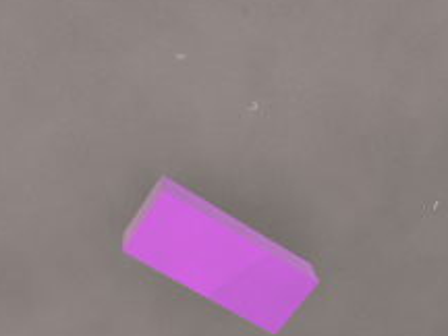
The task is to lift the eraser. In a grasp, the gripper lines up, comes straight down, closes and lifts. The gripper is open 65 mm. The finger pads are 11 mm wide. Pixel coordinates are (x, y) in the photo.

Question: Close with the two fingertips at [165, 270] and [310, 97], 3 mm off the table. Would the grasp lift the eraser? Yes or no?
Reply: Yes
